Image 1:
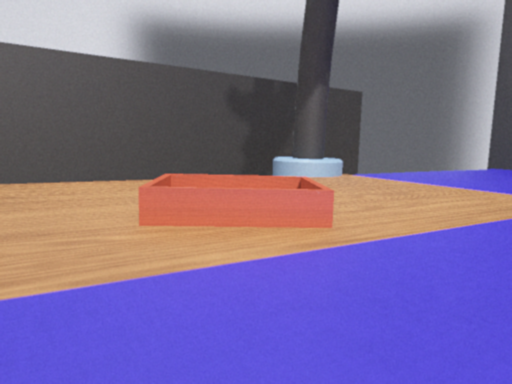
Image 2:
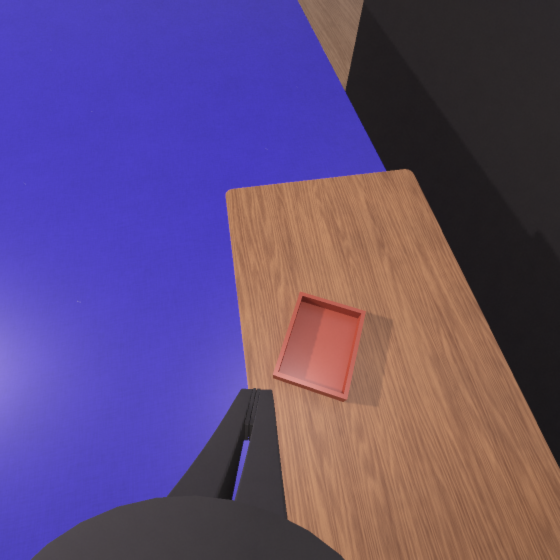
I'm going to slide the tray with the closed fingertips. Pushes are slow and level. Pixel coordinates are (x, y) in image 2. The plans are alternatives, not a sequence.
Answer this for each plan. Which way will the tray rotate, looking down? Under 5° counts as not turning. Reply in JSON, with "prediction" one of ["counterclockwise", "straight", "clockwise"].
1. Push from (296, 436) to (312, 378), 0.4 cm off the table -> {"prediction": "straight"}
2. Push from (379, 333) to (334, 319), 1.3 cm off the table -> {"prediction": "counterclockwise"}
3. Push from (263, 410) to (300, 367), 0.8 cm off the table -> {"prediction": "straight"}
